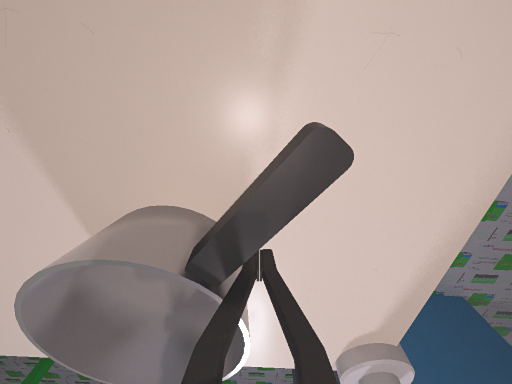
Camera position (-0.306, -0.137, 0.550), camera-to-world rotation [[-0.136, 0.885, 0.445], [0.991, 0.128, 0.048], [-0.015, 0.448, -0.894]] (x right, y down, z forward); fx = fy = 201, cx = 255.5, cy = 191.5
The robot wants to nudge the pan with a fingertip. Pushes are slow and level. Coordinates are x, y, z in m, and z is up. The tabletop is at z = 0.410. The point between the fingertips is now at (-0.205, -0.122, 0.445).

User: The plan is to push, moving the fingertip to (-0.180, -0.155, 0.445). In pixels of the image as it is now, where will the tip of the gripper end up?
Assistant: (211, 274)

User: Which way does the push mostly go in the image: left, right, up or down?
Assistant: left

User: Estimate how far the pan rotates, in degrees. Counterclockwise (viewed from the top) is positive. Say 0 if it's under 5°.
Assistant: 0

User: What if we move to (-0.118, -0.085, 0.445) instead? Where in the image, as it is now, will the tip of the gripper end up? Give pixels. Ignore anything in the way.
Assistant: (286, 332)

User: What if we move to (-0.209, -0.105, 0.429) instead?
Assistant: (282, 238)

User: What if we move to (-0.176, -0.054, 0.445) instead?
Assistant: (340, 292)
